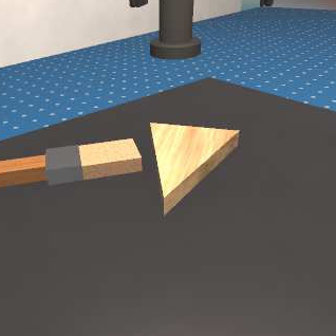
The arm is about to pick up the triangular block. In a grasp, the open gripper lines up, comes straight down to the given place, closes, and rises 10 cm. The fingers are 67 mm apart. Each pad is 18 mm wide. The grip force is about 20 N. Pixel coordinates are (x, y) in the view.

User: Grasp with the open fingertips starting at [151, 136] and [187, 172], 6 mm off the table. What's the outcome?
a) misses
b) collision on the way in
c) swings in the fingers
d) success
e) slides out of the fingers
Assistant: b
